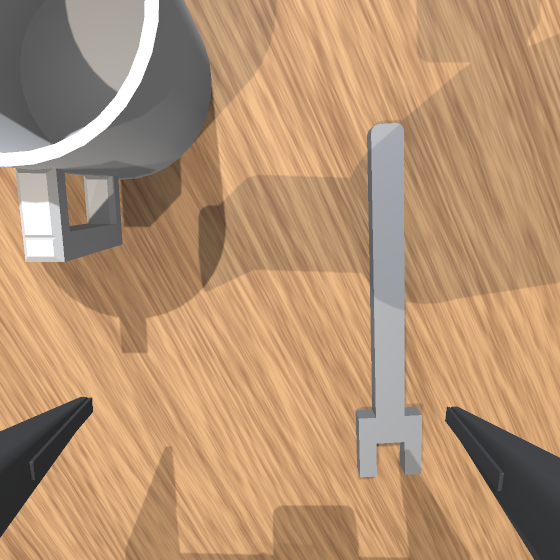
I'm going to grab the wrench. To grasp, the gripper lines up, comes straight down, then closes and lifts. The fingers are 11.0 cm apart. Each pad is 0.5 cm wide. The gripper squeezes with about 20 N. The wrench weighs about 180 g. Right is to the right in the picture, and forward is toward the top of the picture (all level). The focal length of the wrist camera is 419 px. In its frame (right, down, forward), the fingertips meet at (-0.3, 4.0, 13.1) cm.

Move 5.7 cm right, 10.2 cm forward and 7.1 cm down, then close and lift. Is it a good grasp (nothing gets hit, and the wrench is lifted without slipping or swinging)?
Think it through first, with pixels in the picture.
Open fingertips: (276, 104) and (529, 113)
Their height above the table: 0.6 cm
Way in: clear.
Between the pads: nothing. They close 0.4 cm to the side of it.
Answer: No.

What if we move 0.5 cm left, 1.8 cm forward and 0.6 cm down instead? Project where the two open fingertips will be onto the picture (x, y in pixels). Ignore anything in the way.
(81, 343) and (427, 352)

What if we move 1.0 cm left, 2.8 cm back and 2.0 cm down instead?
(94, 447) and (390, 454)

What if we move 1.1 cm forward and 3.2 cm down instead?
(126, 335) and (414, 343)

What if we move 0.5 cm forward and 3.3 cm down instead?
(128, 350) and (413, 358)
